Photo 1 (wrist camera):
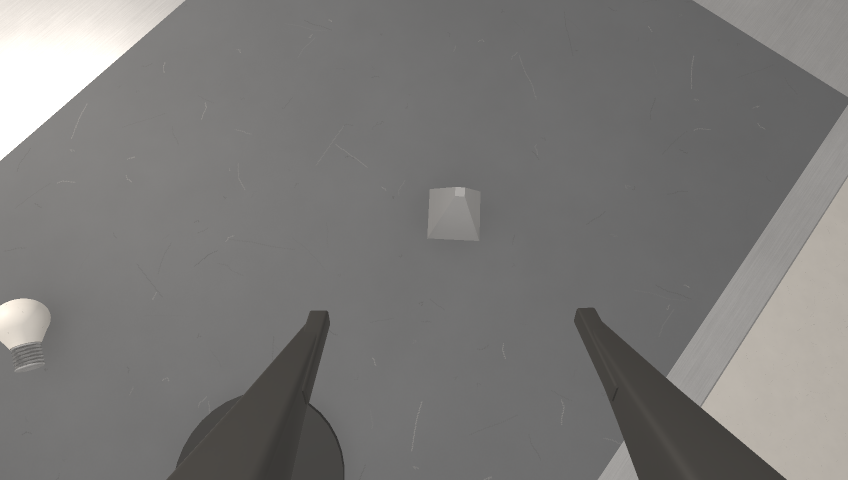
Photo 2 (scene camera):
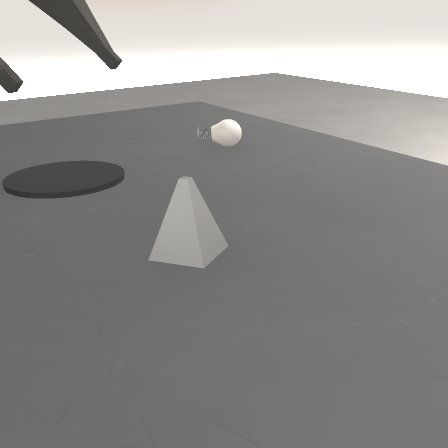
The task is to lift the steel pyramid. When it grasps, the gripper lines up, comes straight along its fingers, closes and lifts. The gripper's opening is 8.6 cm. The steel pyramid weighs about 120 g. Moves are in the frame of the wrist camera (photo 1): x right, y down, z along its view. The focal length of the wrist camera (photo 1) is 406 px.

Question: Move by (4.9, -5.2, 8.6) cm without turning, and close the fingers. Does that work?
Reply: No

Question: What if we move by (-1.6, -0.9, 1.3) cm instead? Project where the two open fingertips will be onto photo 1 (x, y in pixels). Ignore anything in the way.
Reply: (295, 287) and (519, 285)

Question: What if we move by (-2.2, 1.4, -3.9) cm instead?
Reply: (209, 399) and (546, 396)
